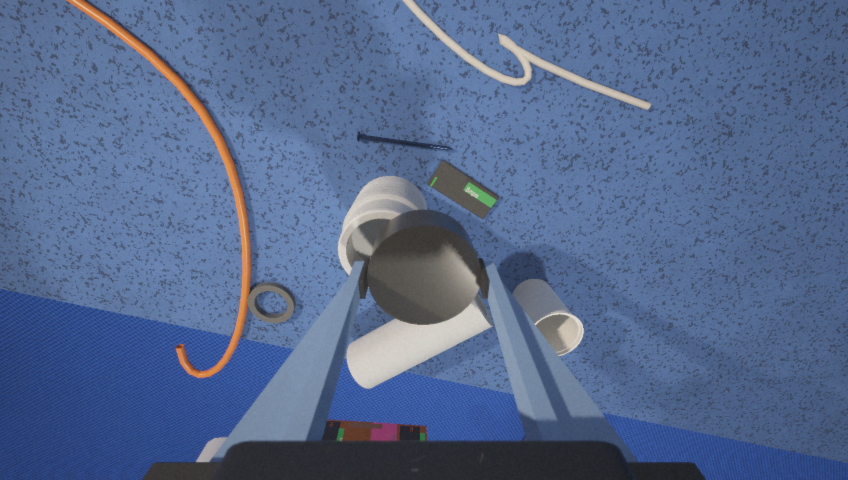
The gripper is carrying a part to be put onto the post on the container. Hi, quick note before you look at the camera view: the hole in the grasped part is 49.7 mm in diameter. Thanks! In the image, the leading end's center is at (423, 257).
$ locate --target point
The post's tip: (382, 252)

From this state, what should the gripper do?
Shift the part 21.8 mm left. Then slide it straight on.

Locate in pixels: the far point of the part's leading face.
(418, 299)

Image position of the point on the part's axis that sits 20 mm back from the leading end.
(424, 275)

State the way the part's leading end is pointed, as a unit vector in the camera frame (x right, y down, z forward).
[-0.03, -0.40, 0.92]

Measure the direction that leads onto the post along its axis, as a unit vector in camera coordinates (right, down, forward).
[-0.03, -0.40, 0.92]

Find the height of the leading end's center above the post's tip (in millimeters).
2.1 mm

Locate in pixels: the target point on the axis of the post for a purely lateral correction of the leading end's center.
(382, 254)

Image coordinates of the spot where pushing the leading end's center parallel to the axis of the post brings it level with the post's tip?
(423, 255)

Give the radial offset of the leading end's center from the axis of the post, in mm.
21.8 mm
